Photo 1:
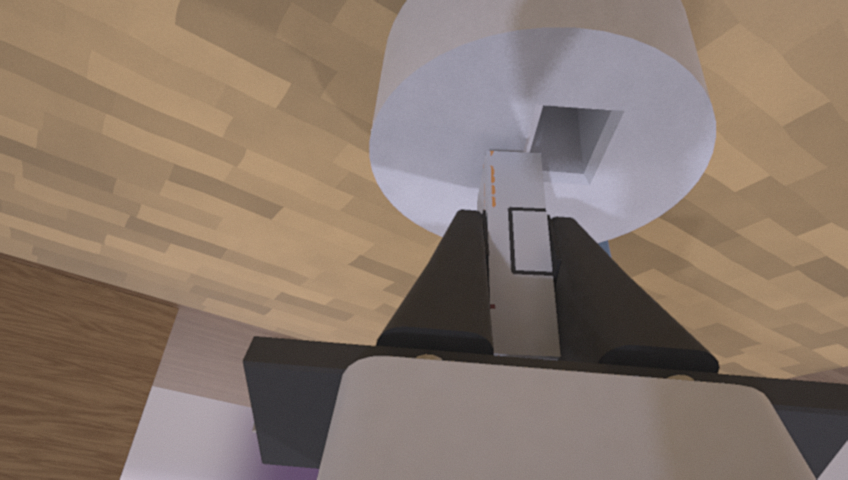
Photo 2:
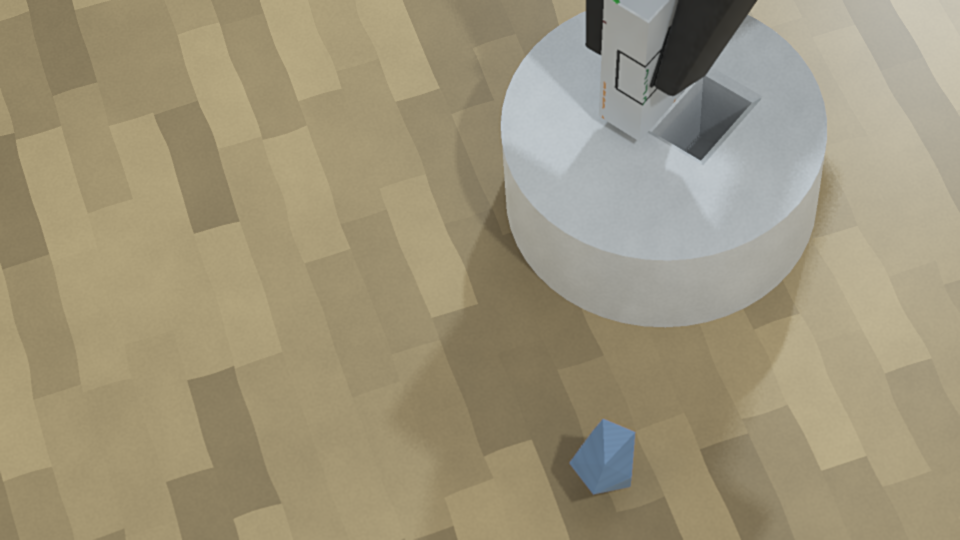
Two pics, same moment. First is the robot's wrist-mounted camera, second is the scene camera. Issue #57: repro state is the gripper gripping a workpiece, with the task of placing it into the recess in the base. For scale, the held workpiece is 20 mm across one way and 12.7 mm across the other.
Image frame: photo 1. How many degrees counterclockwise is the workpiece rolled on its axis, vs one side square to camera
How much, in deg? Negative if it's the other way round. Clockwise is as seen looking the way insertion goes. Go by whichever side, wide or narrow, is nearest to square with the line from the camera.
-10
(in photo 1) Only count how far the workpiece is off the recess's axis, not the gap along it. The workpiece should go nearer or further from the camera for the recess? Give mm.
Nearer, 5.6 mm.
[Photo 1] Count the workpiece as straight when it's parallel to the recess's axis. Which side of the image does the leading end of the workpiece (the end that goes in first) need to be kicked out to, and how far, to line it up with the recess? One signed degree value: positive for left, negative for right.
-2°
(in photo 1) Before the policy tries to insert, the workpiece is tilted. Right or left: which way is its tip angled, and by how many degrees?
Left, 2 degrees
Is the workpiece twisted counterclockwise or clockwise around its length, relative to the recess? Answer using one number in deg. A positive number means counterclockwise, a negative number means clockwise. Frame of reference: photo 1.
0
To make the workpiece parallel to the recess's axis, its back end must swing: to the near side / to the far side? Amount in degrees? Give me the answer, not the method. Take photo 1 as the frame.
0°
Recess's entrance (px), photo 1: [565, 148]
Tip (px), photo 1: [506, 177]
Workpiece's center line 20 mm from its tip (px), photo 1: [510, 246]
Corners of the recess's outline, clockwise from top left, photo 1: [543, 111], [612, 116], [584, 180], [524, 175]
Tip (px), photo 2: [642, 103]
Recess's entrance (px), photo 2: [702, 112]
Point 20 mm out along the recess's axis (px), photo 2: [705, 64]
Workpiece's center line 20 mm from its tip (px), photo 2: [646, 56]
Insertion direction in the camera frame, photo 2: [0.05, 0.53, 0.85]
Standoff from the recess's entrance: 3.2 mm
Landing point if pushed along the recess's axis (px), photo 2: [642, 110]
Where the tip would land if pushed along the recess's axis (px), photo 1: [506, 167]
